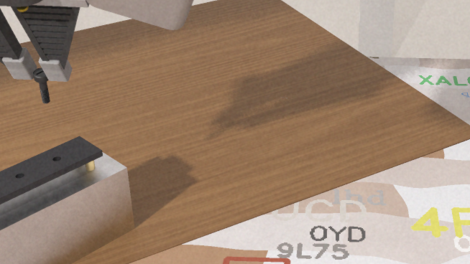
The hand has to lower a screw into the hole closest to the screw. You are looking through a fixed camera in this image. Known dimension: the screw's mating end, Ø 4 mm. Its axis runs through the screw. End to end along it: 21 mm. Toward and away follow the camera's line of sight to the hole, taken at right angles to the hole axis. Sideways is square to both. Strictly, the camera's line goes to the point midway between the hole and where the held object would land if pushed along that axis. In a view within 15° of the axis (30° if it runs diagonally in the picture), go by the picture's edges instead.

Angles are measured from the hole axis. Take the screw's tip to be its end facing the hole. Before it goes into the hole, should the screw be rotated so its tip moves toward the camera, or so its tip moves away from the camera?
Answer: It should be rotated so its tip moves toward the camera.
